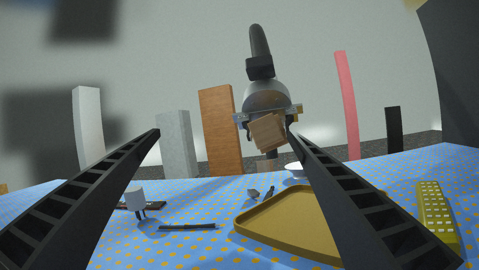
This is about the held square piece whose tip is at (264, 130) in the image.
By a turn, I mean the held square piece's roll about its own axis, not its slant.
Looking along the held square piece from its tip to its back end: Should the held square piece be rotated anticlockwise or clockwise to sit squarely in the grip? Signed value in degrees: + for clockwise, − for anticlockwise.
15.8
